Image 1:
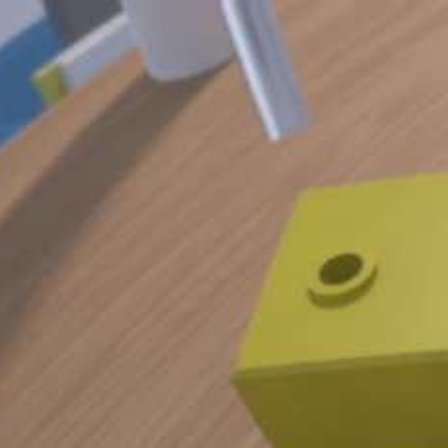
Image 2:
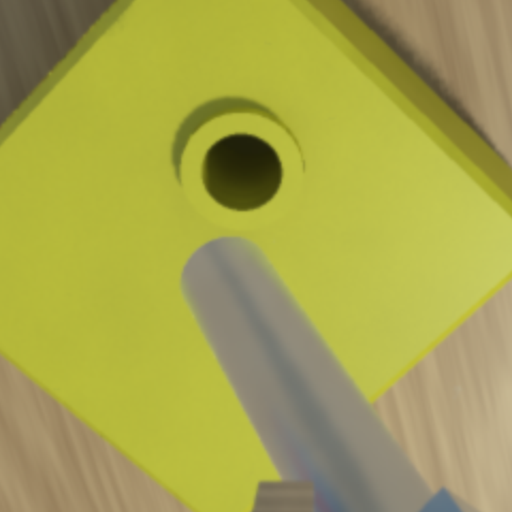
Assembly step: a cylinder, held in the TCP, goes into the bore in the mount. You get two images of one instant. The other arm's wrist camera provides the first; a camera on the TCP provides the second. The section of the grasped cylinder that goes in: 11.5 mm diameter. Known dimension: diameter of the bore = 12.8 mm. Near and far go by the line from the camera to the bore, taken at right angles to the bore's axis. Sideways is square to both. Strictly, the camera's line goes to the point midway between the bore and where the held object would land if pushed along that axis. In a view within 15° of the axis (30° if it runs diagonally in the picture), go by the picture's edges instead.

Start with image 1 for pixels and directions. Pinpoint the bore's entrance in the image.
[340, 268]

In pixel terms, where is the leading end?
[289, 131]

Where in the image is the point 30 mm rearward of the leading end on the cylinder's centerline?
[247, 13]

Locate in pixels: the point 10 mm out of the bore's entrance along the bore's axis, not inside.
[329, 240]

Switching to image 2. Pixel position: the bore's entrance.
[241, 172]

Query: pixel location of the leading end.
[225, 278]

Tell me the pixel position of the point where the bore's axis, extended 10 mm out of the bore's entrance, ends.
[238, 192]

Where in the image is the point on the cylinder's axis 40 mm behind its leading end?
[341, 464]

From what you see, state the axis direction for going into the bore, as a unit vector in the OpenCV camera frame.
[0.01, -0.35, 0.94]

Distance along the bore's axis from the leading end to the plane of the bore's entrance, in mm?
44 mm

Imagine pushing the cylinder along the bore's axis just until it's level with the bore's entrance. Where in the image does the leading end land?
[242, 172]

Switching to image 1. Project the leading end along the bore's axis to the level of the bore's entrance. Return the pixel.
[340, 268]

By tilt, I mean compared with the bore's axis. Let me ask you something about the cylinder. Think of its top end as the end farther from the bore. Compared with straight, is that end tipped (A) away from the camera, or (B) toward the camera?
A

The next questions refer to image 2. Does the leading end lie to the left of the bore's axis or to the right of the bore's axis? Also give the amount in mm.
0 mm
